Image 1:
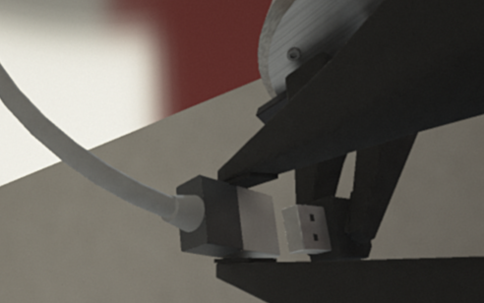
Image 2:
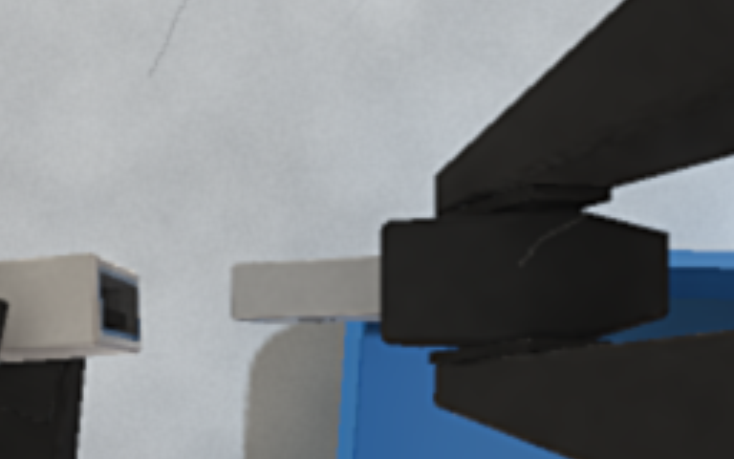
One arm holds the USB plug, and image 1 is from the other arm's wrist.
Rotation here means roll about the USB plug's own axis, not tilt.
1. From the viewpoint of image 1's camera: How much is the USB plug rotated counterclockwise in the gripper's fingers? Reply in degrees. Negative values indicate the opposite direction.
-3
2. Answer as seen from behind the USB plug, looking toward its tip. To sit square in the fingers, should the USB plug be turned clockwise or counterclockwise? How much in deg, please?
3° clockwise
